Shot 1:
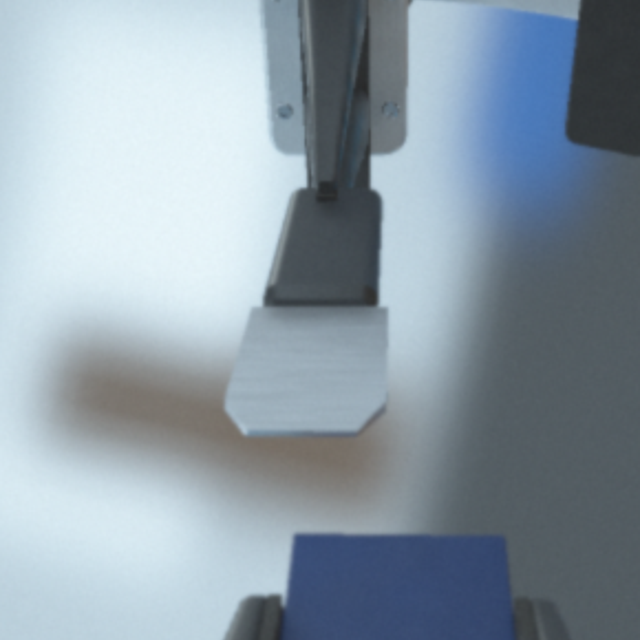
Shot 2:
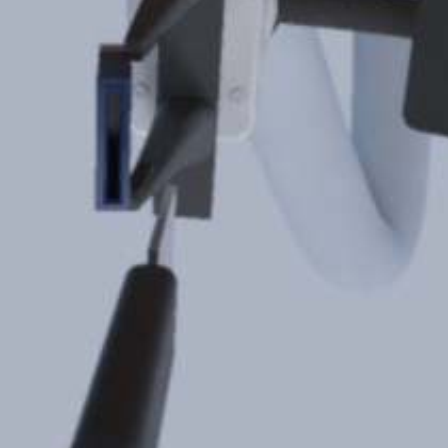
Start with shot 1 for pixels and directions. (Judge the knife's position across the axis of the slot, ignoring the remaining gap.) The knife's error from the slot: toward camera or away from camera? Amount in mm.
Toward camera, 11.4 mm.
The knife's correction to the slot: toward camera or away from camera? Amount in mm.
Away from camera, 11.4 mm.
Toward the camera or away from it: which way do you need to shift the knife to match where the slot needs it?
Away
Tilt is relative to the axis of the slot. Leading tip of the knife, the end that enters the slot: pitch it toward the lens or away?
Away
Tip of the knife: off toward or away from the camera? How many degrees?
Toward, 8°
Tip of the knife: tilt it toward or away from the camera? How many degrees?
Away, 8°
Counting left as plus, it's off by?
14.7 mm
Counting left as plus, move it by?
-14.7 mm
